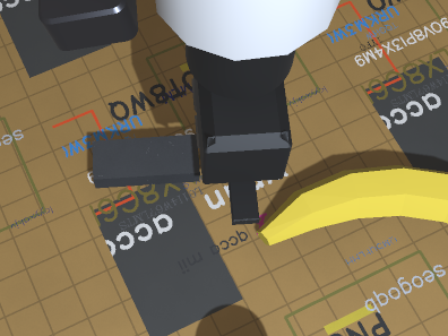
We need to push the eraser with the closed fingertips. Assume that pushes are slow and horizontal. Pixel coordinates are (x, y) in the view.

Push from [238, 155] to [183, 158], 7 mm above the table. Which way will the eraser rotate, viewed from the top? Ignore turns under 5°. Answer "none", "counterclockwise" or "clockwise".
none

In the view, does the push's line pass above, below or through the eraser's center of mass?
Through it

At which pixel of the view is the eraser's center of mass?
[146, 161]

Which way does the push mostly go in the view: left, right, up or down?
left
